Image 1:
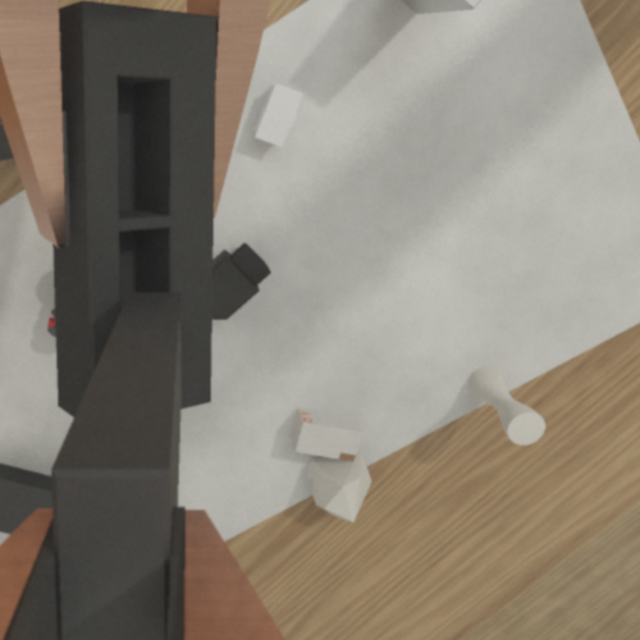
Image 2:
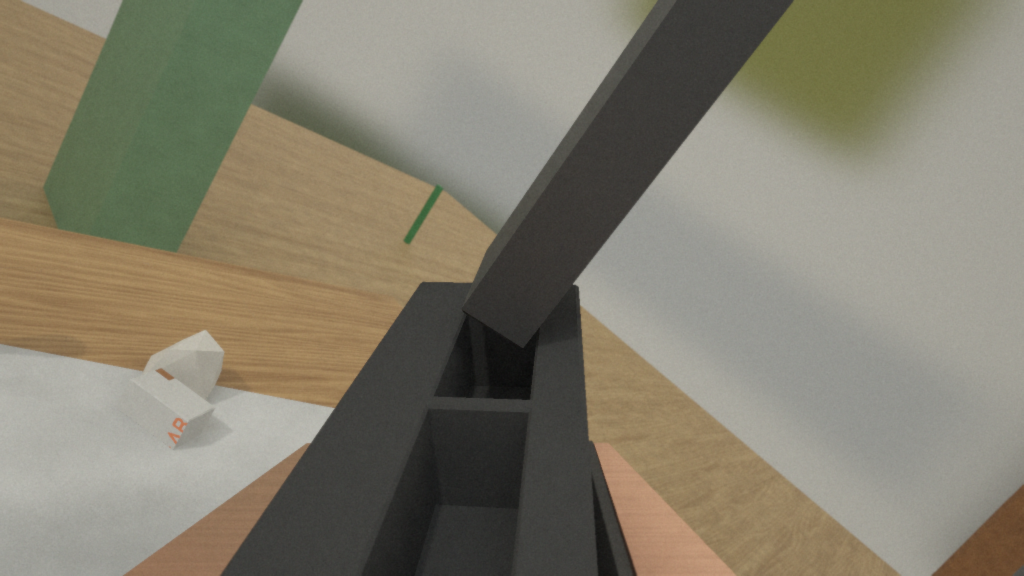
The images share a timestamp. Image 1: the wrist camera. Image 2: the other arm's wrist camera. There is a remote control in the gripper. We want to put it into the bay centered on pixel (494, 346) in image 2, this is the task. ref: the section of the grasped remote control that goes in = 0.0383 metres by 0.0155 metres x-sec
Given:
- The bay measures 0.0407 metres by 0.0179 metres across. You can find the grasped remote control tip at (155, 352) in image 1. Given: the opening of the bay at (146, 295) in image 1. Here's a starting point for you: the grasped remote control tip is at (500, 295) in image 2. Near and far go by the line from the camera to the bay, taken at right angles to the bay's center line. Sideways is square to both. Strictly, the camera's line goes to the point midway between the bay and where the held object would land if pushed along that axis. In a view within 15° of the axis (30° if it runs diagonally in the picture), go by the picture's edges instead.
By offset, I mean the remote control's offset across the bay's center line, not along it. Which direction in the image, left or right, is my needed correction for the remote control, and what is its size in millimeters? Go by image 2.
Left, 2 mm
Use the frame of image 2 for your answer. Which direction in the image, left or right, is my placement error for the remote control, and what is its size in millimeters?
Right, 2 mm
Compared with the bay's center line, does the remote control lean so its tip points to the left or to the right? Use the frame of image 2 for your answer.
Left
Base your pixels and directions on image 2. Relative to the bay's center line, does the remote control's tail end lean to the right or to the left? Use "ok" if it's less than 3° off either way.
Right
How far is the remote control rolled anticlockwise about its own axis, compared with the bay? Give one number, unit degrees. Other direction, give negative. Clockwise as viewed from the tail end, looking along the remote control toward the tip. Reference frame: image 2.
0
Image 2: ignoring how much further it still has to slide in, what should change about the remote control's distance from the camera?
make it closer
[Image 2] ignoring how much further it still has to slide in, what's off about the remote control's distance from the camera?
it's too far
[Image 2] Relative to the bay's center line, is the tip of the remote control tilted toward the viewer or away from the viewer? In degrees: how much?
7° away
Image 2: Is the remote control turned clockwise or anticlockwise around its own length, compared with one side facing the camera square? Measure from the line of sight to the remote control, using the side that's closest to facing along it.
Anticlockwise
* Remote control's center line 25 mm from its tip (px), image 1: (151, 376)
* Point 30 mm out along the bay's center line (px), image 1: (202, 314)
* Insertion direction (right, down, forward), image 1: [-0.55, -0.18, 0.81]
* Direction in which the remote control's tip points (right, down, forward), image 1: [0.01, -0.18, 0.98]
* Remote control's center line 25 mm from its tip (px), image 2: (560, 213)
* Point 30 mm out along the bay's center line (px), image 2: (490, 210)
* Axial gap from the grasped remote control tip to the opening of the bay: 5 mm
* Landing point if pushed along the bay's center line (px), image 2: (501, 314)
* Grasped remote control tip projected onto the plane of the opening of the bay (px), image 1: (147, 348)
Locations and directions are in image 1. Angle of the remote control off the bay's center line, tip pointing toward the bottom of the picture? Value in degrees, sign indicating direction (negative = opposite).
-13
